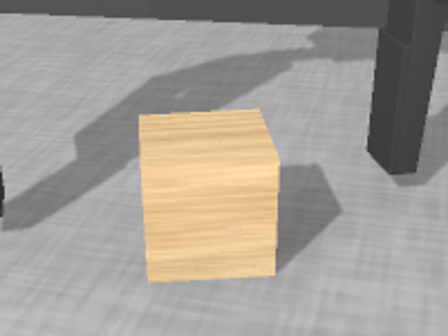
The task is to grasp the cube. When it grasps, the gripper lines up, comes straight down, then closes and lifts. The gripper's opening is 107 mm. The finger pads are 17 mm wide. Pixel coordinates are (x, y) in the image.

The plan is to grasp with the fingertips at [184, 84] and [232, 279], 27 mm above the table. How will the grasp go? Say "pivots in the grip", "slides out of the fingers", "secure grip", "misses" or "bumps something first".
secure grip
